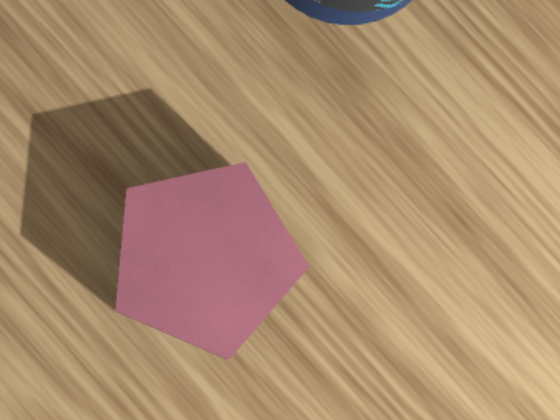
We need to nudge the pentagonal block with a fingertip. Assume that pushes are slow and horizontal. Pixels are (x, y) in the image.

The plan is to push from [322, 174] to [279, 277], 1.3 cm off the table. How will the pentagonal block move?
It slides, and turns clockwise by about 25° (seen from above).
